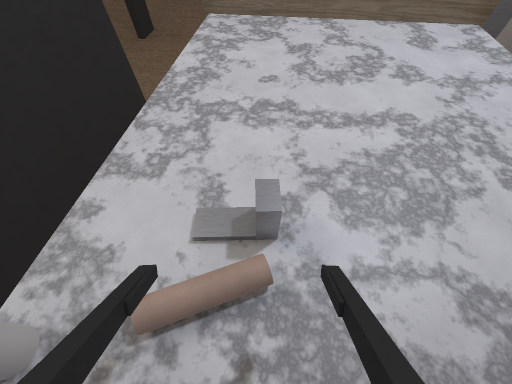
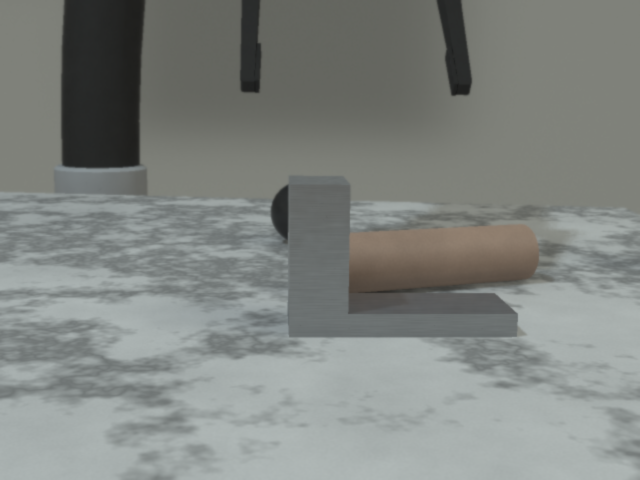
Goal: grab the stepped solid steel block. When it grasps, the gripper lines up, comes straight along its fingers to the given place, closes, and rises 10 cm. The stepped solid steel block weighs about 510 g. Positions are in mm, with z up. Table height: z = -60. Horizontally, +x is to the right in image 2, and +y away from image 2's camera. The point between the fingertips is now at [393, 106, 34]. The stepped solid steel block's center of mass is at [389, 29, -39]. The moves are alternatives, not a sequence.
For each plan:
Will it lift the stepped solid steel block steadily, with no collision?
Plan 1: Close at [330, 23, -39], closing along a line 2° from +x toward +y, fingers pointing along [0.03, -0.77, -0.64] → No
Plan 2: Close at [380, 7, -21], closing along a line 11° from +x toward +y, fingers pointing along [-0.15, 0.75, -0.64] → No
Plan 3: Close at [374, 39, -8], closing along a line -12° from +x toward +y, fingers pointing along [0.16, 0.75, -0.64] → Yes
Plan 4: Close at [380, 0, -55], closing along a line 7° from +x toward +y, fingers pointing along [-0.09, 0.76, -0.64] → No
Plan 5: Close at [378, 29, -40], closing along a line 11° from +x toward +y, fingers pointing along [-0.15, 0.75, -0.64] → Yes
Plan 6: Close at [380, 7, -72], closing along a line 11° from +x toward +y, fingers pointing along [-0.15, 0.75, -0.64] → No
